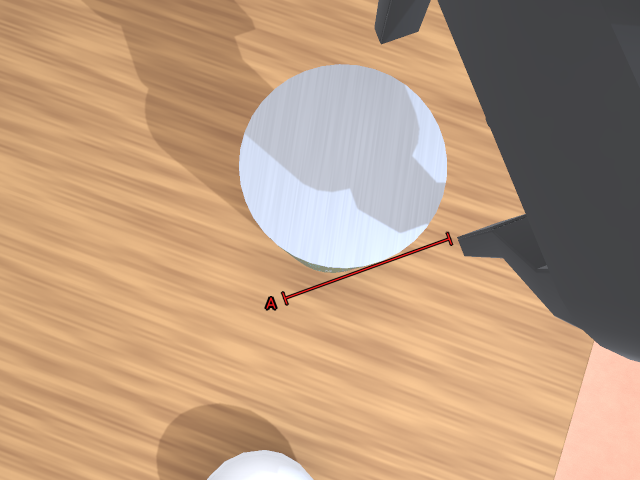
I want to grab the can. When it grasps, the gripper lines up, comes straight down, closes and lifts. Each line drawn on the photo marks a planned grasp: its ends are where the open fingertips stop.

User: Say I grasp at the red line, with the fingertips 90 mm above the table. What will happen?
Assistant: It slips out as the fingers close.

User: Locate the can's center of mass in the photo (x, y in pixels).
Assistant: (335, 200)
